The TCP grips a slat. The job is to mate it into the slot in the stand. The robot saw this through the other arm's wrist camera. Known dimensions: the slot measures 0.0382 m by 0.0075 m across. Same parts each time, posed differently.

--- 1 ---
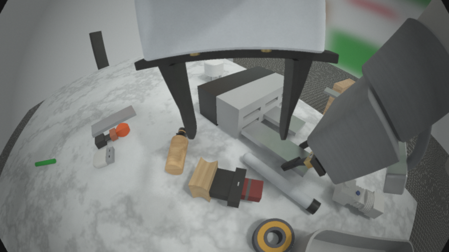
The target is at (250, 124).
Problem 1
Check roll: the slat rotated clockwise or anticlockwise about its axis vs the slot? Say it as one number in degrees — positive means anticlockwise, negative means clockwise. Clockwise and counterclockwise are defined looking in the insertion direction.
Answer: -8
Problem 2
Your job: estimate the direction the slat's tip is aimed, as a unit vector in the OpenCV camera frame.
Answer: [-0.64, -0.47, 0.60]

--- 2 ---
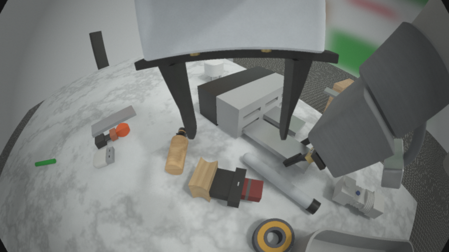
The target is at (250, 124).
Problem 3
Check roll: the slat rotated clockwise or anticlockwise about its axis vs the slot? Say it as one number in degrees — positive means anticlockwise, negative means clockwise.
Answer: 0
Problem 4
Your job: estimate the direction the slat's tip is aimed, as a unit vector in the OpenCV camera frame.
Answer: [-0.67, -0.48, 0.56]

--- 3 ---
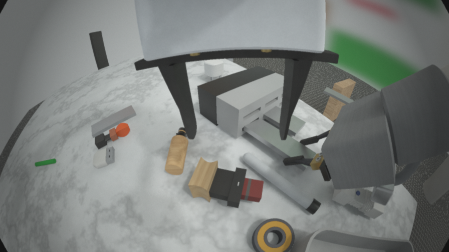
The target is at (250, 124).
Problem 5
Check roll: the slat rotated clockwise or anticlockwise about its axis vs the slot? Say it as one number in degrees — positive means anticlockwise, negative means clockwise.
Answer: -8
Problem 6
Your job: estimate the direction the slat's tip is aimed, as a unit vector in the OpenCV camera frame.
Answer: [-0.66, -0.48, 0.58]

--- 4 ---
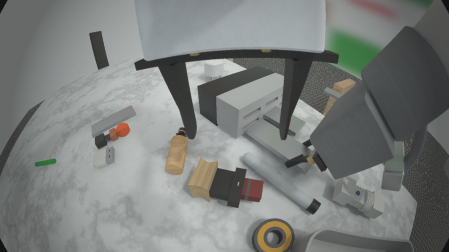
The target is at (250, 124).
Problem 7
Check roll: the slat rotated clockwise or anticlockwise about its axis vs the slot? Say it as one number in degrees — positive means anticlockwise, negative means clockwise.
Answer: -1
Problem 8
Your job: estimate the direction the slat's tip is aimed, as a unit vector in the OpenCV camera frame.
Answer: [-0.66, -0.49, 0.57]

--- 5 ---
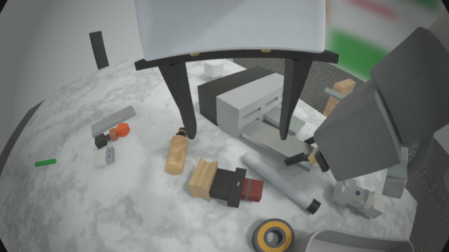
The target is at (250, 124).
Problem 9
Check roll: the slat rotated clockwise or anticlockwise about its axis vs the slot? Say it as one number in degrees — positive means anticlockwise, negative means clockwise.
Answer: 0
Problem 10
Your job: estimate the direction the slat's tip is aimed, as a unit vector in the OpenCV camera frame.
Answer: [-0.72, -0.39, 0.57]

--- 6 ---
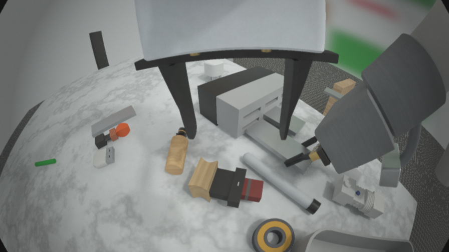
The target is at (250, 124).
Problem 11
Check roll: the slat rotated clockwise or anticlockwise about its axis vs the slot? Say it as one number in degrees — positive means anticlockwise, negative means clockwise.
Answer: -1
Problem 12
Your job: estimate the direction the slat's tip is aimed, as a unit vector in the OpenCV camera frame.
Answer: [-0.64, -0.50, 0.58]

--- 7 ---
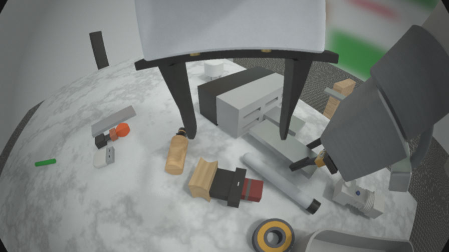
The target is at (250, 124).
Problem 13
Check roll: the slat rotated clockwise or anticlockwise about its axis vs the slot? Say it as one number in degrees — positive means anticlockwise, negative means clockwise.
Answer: -2
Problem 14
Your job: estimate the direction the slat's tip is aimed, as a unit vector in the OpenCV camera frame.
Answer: [-0.64, -0.52, 0.56]
